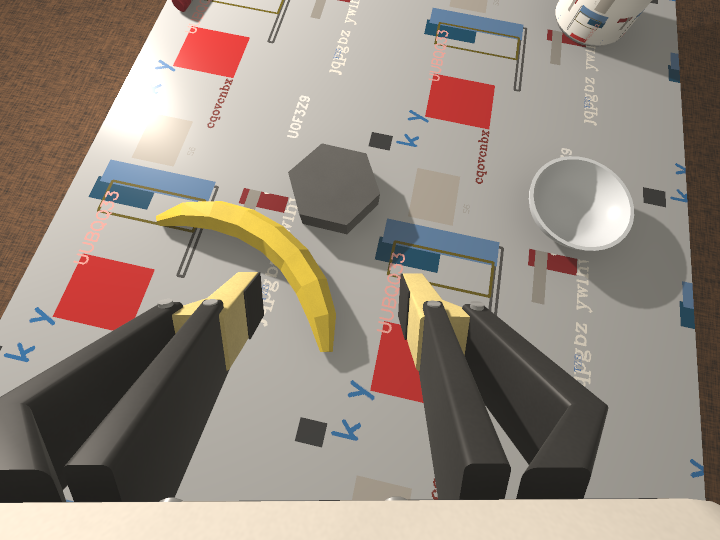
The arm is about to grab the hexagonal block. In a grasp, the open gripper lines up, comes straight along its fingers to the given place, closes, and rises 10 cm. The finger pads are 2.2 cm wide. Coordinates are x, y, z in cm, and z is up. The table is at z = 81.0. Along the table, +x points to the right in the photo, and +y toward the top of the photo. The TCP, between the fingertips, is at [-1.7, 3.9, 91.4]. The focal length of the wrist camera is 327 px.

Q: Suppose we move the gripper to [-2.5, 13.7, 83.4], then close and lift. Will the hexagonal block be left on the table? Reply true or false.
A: true

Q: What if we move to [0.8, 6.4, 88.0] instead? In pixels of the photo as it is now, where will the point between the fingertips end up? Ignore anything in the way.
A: [378, 264]

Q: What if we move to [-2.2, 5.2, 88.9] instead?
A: [325, 279]

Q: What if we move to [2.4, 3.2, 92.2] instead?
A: [423, 307]

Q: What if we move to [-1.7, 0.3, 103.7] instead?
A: [225, 430]
